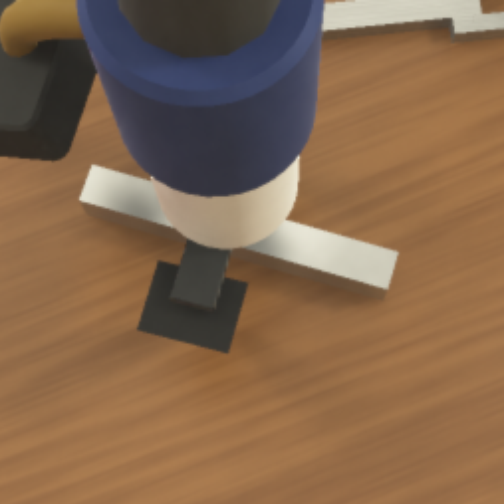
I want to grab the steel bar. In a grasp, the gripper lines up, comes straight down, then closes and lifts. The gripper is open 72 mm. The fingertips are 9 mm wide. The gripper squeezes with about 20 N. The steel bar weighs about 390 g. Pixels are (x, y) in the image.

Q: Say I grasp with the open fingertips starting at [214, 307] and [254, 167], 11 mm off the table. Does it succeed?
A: Yes.
